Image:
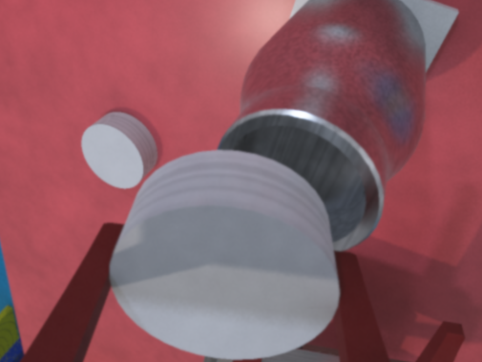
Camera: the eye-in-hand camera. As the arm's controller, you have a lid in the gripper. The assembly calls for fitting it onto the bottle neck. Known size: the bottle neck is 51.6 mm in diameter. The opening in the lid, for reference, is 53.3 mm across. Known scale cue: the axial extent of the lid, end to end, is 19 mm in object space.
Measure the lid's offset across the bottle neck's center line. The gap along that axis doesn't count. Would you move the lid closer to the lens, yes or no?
Yes
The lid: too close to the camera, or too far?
Too far
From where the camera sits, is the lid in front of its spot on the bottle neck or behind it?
behind
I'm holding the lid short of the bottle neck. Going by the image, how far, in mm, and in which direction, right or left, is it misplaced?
10.7 mm, left
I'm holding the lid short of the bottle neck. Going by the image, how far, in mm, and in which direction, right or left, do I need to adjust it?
10.7 mm, right
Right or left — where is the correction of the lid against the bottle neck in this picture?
Right
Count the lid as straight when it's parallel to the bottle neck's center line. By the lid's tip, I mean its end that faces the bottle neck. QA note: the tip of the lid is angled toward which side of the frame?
Left
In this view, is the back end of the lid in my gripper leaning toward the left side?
No
